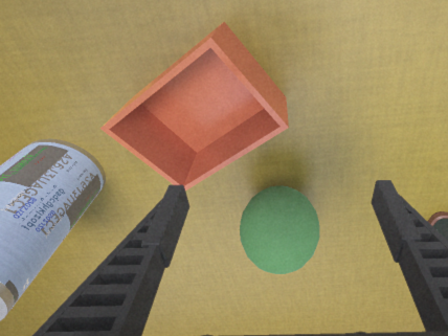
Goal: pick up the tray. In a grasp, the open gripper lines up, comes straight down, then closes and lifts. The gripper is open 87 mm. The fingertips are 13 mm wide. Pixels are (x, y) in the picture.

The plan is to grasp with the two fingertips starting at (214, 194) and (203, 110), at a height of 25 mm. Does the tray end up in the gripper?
Yes.
